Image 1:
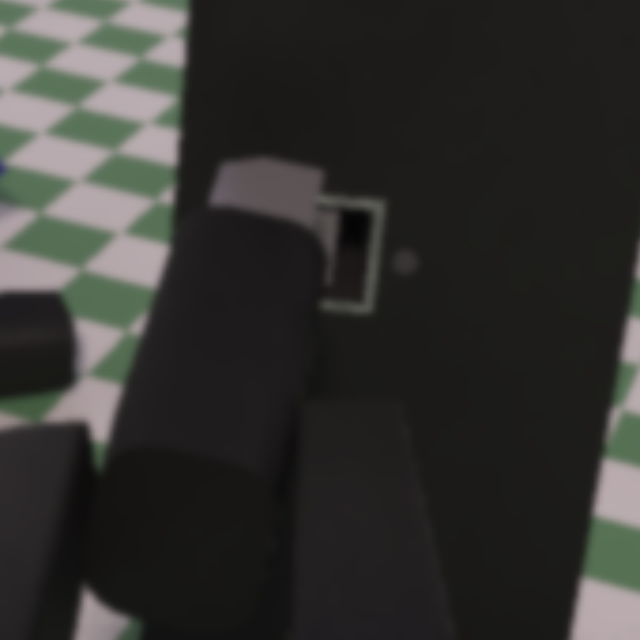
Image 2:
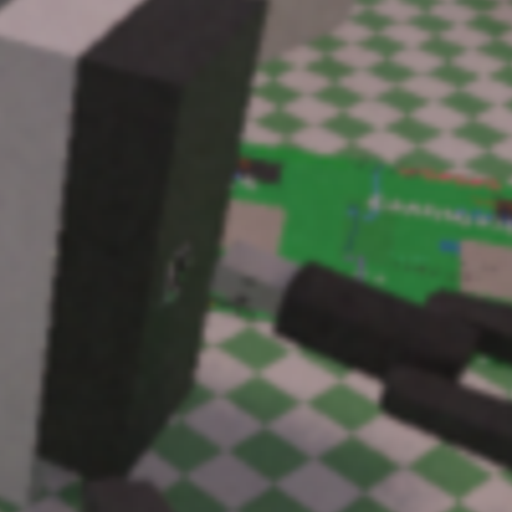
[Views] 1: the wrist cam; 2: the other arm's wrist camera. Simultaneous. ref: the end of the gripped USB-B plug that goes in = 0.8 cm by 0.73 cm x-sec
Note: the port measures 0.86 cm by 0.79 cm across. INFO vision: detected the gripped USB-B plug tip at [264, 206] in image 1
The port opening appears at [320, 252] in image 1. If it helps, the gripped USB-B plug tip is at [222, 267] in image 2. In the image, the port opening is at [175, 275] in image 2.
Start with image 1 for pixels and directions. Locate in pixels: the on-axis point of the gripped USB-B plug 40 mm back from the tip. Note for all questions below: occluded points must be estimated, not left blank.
[178, 541]

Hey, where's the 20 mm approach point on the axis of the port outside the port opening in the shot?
[318, 382]

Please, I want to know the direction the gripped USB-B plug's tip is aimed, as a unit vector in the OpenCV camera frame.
[0.08, -0.43, 0.90]

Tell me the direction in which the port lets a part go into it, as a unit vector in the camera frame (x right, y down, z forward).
[0.00, -0.40, 0.92]

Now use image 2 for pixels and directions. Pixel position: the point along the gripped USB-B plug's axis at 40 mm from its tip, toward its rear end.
[463, 370]

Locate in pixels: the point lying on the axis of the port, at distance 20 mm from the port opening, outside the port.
[287, 312]

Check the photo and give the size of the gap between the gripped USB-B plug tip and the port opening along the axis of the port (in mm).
9 mm

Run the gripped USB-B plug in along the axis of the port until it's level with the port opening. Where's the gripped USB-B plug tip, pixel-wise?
[170, 250]

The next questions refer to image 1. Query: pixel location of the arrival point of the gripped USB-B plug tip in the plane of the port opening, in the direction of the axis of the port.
[268, 154]

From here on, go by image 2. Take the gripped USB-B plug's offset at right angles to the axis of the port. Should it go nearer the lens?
No

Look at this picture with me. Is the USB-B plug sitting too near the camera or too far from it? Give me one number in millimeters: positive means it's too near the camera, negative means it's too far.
+9 mm

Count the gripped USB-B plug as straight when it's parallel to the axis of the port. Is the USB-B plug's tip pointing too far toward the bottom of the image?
No

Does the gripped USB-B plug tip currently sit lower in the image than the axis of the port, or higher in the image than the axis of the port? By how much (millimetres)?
Higher, 4 mm

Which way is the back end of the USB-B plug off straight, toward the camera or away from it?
Toward the camera, by 2°.
